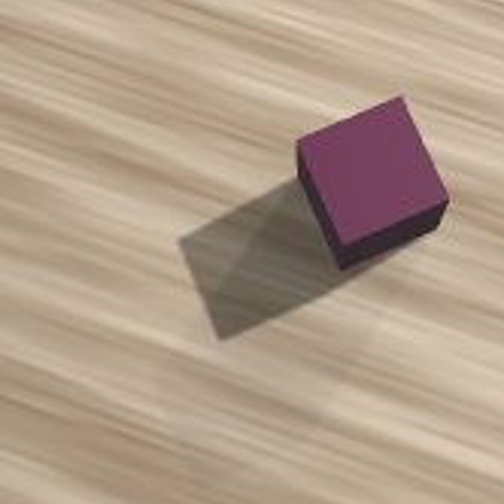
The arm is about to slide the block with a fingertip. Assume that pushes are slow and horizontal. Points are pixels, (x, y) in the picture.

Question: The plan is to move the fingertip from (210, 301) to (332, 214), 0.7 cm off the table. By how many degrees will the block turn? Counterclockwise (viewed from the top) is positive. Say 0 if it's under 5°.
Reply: 0
